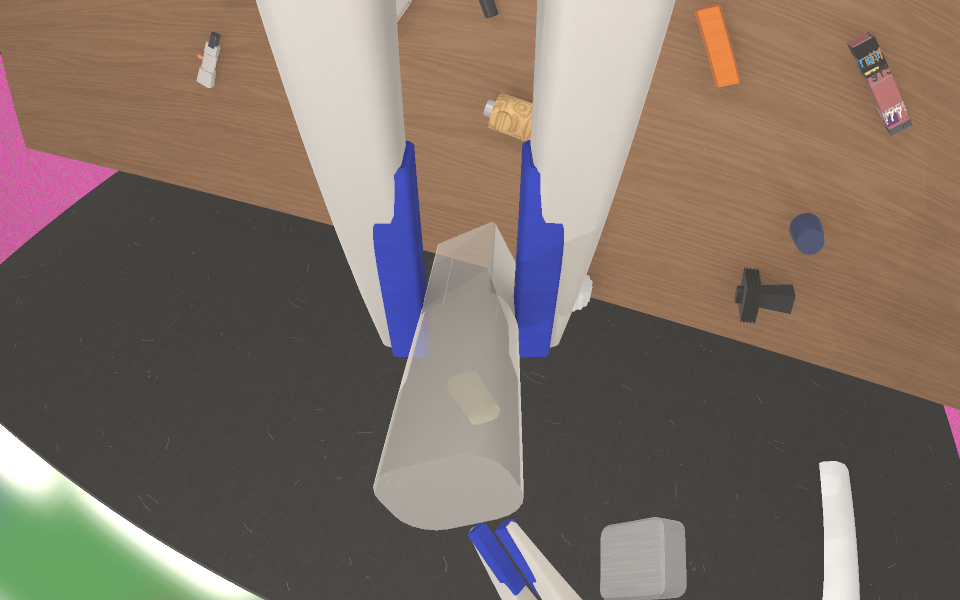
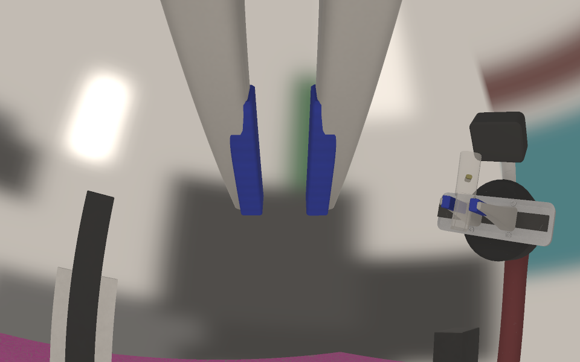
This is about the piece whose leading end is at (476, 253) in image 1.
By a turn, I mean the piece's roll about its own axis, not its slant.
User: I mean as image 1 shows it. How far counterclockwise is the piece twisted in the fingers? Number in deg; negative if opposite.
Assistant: 26
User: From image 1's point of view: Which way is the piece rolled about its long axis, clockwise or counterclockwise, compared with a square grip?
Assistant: Counterclockwise
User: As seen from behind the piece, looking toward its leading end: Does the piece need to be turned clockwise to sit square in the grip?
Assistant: Yes
